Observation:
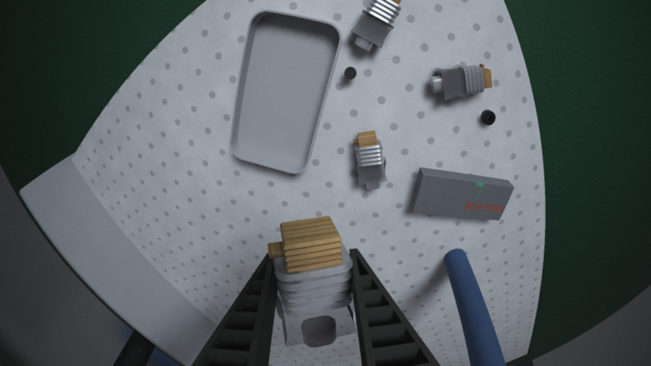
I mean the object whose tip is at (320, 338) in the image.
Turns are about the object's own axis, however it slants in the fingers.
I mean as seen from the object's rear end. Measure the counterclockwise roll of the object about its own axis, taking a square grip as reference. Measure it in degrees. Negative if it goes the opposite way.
12
